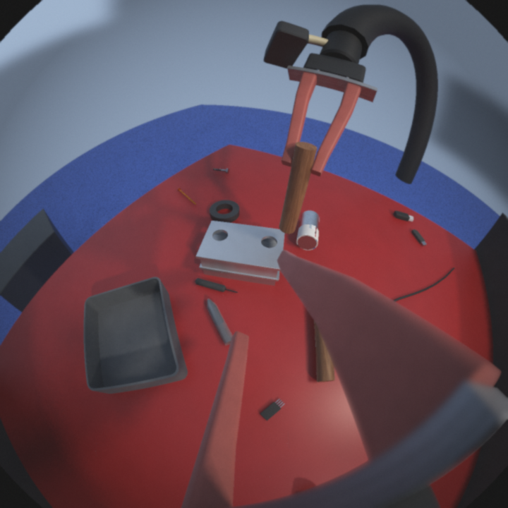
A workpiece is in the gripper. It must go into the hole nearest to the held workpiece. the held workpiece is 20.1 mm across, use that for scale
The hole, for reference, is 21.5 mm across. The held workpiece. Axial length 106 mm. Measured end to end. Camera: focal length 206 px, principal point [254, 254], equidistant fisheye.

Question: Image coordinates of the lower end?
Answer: [287, 227]

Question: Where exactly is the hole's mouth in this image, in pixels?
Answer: [269, 241]

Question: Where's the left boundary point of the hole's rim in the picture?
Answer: [261, 240]

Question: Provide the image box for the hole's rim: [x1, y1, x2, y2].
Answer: [260, 235, 277, 247]

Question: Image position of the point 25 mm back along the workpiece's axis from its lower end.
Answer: [291, 212]

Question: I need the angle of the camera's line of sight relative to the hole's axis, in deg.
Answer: 43°

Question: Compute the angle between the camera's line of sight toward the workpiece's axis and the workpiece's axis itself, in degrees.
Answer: 48°

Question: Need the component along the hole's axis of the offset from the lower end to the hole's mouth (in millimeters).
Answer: 27.4 mm

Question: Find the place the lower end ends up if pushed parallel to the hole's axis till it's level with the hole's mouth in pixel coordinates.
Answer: [284, 243]

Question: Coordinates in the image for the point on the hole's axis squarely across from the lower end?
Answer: [271, 226]

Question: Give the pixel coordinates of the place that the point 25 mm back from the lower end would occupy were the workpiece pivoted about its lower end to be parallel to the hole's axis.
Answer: [290, 211]

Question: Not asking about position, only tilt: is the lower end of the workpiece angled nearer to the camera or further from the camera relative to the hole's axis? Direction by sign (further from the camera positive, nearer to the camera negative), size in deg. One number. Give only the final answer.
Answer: 0

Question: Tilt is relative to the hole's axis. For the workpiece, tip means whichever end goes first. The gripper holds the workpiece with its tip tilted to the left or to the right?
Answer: The tip is tilted to the left.

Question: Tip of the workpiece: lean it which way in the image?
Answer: Right
